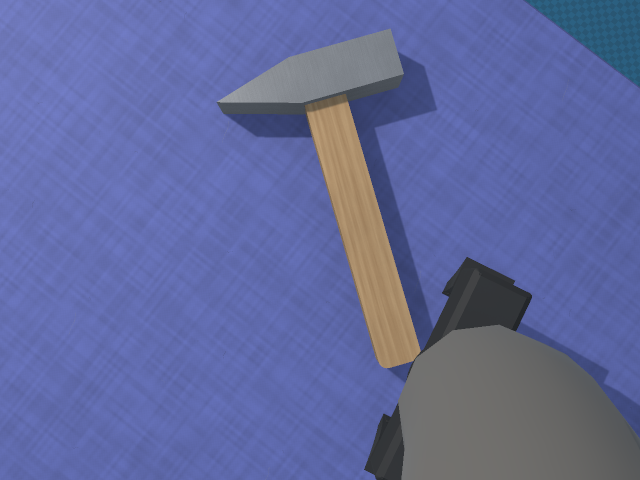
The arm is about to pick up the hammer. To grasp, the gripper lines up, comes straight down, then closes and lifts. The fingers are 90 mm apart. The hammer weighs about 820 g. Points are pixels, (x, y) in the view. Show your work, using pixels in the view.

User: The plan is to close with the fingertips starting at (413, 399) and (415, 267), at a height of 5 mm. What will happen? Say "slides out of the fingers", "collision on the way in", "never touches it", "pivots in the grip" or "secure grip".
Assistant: Way in: clear.
The fingers overlap it by 19 mm from their tips.
They meet a corner or a slope.
That's too steep for friction to hold.
Answer: slides out of the fingers
